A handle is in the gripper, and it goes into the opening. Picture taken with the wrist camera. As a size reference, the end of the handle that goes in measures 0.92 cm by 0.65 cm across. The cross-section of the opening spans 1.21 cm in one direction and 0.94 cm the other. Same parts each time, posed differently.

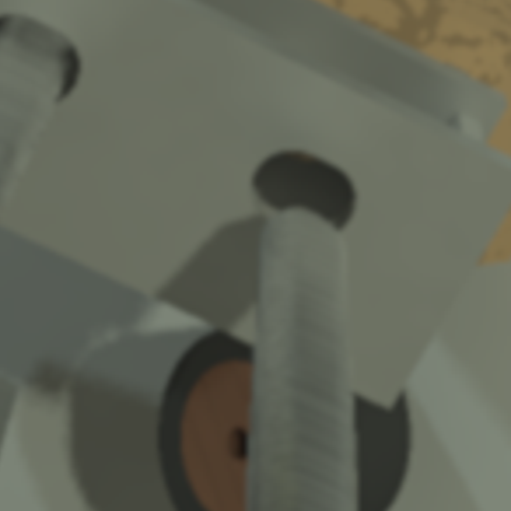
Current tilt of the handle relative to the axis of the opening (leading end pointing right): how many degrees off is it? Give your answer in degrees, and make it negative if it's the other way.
0
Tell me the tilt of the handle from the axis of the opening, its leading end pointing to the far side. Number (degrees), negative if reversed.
0
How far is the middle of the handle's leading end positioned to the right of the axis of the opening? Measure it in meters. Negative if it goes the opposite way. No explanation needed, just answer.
0.0000
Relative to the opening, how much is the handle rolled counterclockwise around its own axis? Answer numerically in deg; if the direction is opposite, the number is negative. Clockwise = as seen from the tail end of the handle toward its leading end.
0
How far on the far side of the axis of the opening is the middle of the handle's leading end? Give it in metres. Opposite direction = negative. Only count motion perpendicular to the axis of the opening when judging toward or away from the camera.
0.0000
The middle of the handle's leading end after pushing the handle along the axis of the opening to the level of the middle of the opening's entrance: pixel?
(303, 194)
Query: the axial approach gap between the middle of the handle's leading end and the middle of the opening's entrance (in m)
0.0073 m

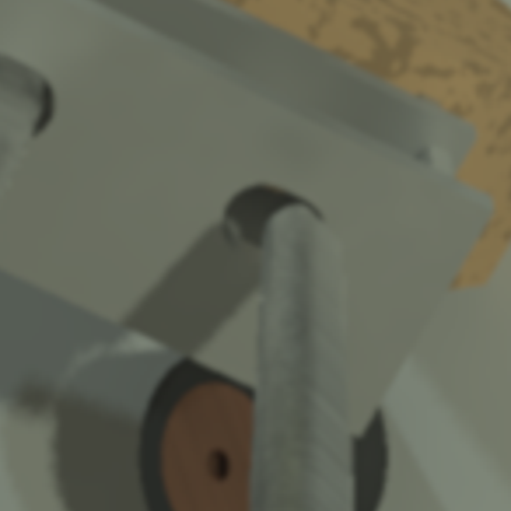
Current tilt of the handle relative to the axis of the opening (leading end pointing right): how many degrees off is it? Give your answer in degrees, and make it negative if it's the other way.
0
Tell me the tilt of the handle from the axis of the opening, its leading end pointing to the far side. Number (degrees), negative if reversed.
0
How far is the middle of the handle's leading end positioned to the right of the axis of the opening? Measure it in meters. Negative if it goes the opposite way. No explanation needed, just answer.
0.0032
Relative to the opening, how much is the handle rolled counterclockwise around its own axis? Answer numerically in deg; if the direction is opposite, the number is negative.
-21
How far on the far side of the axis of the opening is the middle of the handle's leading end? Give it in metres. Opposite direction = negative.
-0.0055
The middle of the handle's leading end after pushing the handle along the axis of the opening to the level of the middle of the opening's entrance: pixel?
(303, 183)
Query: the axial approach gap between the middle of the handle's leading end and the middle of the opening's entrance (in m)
0.0101 m

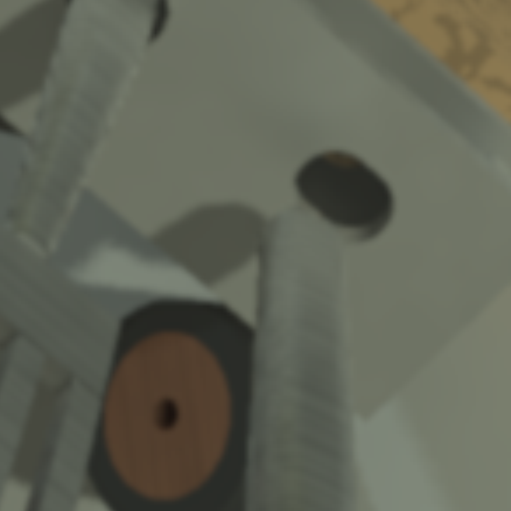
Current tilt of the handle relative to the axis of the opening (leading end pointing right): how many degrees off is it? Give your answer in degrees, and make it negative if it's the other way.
-1
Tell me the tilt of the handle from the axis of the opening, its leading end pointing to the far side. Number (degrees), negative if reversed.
0
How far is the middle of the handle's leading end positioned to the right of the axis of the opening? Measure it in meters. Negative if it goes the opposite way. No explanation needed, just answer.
-0.0044
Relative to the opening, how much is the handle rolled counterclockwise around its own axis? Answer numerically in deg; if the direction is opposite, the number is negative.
15
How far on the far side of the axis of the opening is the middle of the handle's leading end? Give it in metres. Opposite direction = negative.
-0.0016
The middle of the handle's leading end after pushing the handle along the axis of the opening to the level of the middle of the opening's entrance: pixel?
(304, 183)
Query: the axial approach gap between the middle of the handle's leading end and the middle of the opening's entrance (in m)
0.0100 m

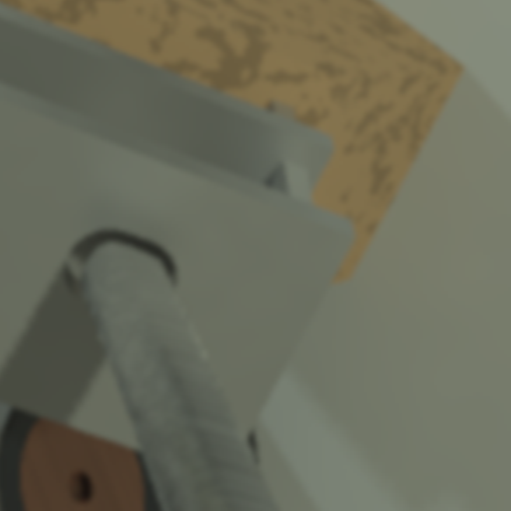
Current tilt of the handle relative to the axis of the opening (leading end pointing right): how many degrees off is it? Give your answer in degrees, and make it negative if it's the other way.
-12
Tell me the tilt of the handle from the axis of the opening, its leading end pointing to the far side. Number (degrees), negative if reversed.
4
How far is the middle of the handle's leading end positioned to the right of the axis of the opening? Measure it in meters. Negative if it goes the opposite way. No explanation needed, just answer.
-0.0005
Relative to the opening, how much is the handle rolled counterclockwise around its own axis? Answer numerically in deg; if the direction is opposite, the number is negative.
-2
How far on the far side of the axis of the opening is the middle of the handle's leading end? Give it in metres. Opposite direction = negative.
-0.0019
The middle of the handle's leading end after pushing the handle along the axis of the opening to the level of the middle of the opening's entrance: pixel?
(116, 258)
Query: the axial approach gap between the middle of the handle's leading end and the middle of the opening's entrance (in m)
0.0007 m

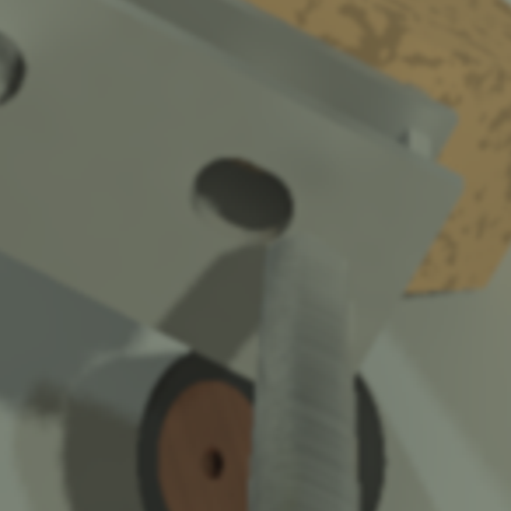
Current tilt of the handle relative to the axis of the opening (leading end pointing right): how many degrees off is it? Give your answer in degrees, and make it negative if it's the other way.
-3
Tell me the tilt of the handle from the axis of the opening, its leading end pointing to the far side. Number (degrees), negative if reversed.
1
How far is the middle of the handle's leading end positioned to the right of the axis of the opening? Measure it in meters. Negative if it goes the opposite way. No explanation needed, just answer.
0.0080
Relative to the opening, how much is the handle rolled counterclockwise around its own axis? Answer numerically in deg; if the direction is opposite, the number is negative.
0
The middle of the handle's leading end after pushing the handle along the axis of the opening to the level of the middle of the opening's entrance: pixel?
(312, 210)
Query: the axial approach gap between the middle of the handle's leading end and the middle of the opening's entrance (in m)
0.0101 m

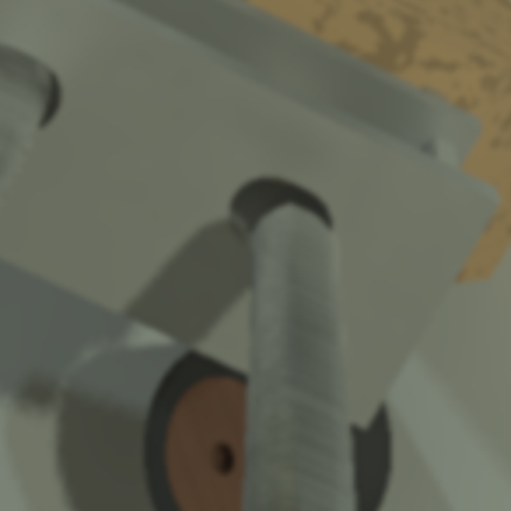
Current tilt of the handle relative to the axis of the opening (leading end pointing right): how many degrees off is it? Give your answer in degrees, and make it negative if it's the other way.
-1
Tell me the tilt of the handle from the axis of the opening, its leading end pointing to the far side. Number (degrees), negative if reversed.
0
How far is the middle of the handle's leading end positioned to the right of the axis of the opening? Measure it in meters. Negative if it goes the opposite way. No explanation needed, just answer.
0.0018
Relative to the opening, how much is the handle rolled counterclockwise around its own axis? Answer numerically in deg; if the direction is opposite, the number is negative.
0
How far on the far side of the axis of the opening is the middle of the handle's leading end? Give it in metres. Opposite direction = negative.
-0.0049
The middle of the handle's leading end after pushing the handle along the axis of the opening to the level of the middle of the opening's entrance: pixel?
(296, 180)
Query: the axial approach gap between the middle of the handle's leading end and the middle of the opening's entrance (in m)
0.0104 m

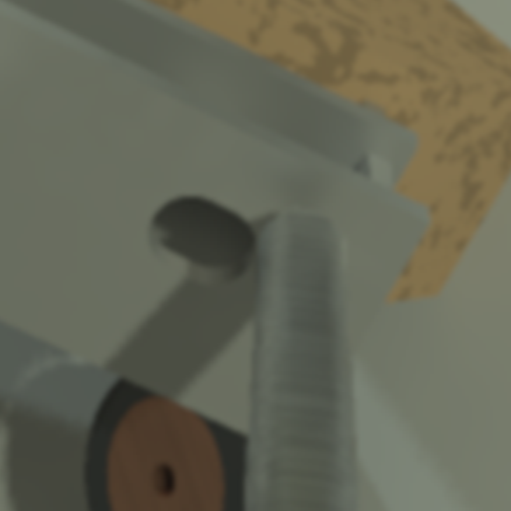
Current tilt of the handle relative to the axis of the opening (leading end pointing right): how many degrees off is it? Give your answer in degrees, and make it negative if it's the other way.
0
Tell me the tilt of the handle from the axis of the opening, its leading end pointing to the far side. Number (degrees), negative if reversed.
0
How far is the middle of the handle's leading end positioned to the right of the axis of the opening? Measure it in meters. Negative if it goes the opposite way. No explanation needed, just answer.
0.0108
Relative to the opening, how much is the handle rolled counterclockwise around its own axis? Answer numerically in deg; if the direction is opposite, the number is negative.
19
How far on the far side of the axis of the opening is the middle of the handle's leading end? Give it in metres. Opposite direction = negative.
-0.0046
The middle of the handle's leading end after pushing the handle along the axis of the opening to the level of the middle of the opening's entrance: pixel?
(303, 207)
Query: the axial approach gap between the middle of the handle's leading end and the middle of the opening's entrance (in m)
0.0044 m

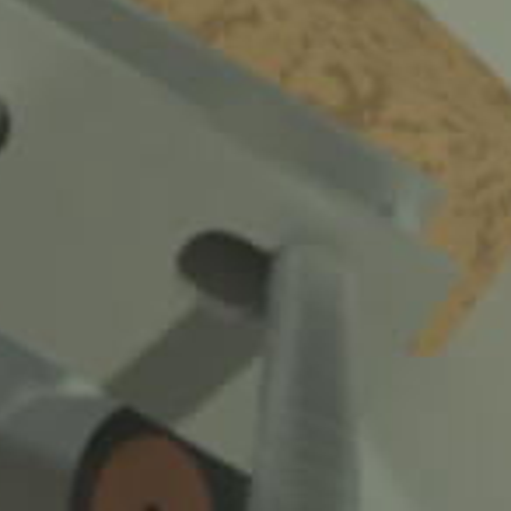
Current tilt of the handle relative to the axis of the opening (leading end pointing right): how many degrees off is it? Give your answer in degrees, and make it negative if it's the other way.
1
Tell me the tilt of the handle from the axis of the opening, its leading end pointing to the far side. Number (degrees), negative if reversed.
2
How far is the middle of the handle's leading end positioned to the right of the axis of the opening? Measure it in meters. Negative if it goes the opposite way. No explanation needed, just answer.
0.0090
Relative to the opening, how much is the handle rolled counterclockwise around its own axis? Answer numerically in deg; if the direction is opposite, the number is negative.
9
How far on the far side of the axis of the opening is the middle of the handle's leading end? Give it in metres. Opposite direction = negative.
-0.0029
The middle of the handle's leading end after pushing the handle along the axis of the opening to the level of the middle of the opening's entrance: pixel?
(313, 256)
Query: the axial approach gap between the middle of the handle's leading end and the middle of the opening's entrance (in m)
0.0017 m
